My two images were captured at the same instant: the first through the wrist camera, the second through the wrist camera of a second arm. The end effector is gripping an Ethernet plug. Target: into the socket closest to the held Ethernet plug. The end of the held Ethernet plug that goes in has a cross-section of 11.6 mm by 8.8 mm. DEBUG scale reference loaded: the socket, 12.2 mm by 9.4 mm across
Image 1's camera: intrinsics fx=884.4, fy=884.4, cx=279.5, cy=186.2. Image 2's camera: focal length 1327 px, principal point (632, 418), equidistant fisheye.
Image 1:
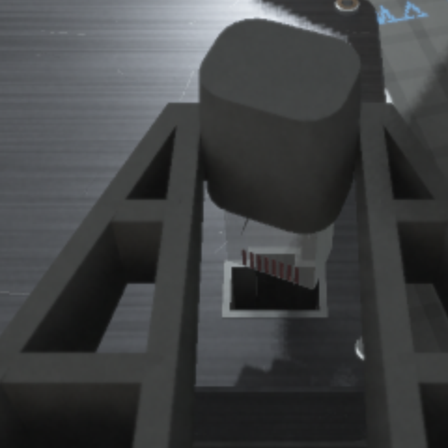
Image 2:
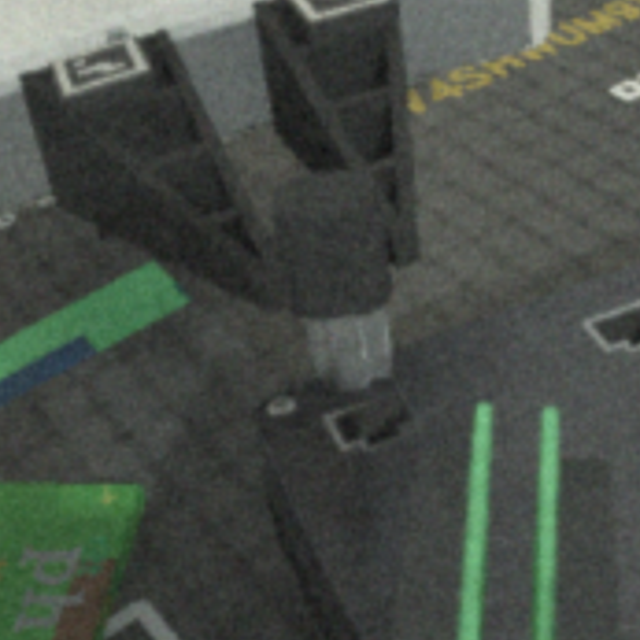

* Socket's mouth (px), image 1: (274, 288)
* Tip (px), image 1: (280, 255)
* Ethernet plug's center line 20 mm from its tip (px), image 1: (280, 155)
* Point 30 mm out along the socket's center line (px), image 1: (273, 145)
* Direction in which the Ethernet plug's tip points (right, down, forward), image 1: [0.00, 0.61, 0.79]
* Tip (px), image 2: (355, 367)
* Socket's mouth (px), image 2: (372, 419)
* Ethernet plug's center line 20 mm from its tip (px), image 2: (337, 267)
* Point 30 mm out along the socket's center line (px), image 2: (346, 275)
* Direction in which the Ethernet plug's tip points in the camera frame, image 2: [0.01, 0.73, 0.69]
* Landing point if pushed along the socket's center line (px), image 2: (364, 414)
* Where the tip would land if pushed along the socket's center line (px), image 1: (280, 298)
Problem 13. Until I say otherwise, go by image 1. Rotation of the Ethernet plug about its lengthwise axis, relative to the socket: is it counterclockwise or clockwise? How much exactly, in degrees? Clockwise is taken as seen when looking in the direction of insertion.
22° clockwise
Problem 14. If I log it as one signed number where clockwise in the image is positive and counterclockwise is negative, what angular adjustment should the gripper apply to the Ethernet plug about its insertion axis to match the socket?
-22°
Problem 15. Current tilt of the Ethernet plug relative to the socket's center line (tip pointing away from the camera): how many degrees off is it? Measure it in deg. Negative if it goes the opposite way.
+1
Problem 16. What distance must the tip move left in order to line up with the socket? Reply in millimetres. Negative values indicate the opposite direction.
+0.7
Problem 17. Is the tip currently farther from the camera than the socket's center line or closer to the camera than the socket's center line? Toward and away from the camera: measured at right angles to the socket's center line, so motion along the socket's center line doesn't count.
Closer
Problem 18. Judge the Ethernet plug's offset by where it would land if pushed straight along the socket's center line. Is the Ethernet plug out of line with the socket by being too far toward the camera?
Yes
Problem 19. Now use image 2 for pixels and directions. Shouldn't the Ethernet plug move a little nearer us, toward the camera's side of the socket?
Yes
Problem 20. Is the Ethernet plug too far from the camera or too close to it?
Too far from the camera, by 1.4 mm.
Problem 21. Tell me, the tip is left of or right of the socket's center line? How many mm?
1.1 mm left
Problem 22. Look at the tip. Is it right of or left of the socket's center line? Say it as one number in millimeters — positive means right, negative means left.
-1.1
